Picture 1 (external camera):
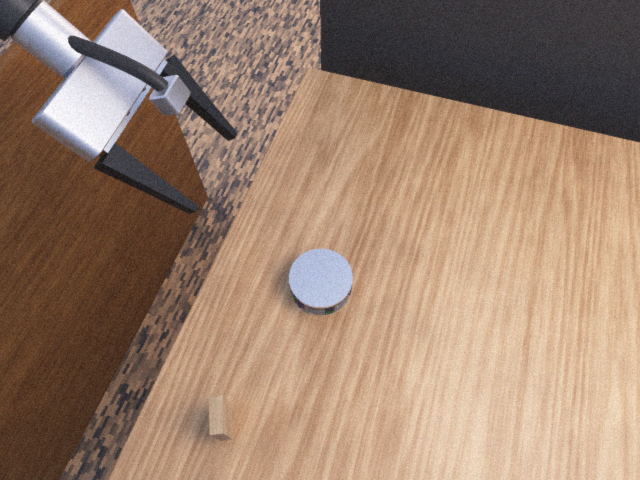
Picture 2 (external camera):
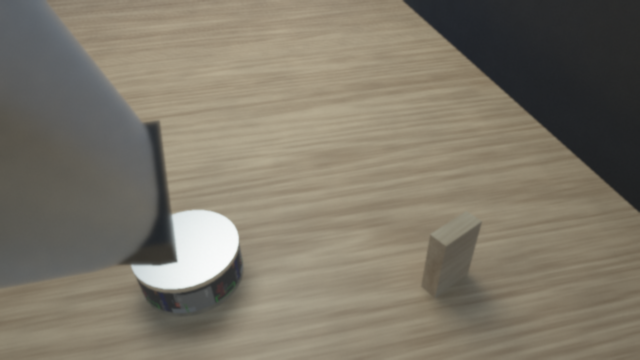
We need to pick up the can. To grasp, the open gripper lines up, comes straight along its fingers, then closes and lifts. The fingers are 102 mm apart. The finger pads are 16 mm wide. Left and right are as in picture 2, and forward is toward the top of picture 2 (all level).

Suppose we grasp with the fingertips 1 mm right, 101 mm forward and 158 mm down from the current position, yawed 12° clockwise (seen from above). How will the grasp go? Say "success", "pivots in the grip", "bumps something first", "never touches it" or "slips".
slips
